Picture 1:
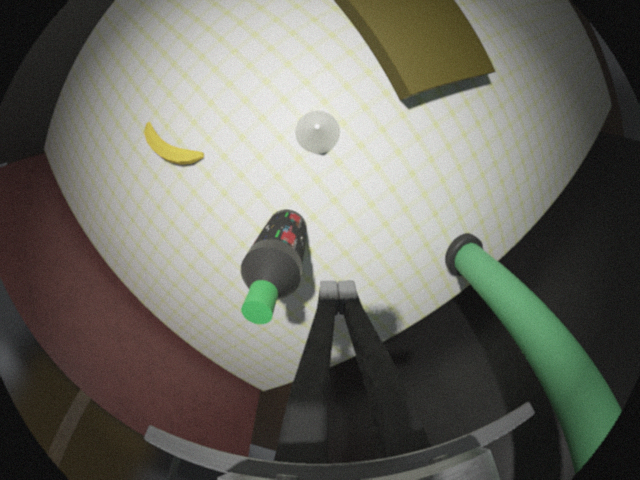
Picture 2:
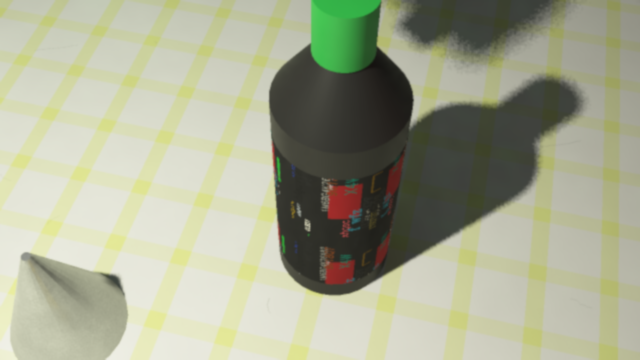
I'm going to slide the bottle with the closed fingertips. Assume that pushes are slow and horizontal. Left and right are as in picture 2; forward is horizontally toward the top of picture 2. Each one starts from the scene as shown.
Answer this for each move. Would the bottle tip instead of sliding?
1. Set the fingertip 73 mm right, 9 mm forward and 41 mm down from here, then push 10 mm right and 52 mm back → Yes
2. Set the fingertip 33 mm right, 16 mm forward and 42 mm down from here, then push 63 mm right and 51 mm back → Yes
